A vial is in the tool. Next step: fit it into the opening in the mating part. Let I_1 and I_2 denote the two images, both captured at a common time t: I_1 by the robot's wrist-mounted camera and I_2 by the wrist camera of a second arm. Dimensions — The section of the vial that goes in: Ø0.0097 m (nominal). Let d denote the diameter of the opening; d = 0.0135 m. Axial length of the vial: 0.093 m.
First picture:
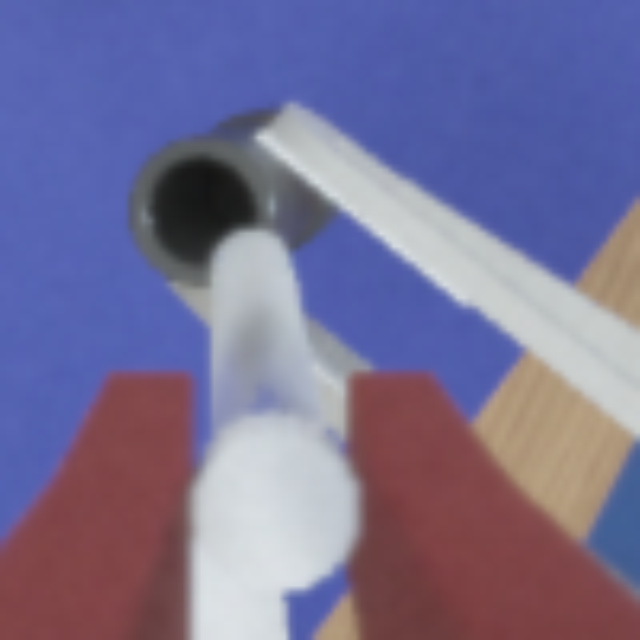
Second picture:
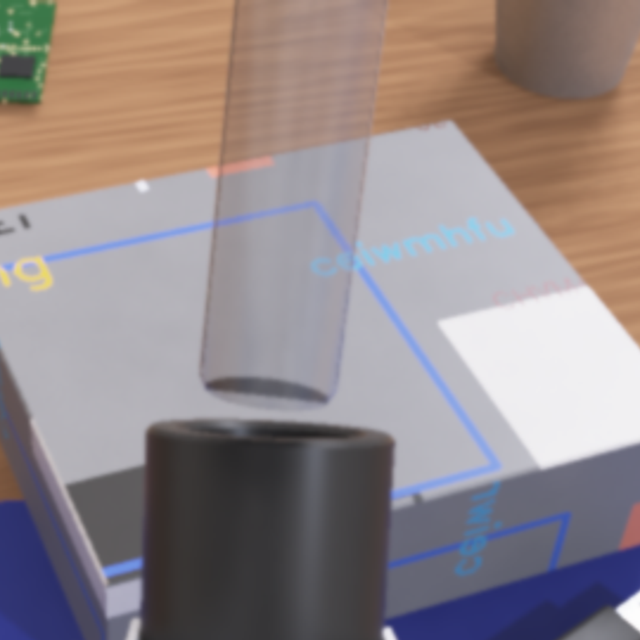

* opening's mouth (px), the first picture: [200, 212]
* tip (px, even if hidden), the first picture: [252, 267]
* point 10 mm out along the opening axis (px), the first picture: [184, 220]
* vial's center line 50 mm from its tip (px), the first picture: [261, 366]
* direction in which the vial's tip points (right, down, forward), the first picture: [0.00, -0.15, 0.99]
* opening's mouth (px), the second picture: [270, 429]
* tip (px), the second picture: [266, 393]
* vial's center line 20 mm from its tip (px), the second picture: [300, 93]
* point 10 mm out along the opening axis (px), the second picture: [276, 294]
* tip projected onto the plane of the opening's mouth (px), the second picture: [264, 440]
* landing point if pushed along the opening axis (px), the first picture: [256, 264]
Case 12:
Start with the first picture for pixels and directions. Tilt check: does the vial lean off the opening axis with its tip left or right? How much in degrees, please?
left, 11 degrees
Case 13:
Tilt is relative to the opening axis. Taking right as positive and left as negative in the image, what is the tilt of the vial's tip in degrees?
-11°
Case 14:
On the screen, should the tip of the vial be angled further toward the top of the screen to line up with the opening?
No
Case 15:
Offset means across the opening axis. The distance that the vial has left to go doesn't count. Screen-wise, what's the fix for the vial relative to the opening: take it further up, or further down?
Take it further up on the screen.
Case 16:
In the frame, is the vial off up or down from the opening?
down
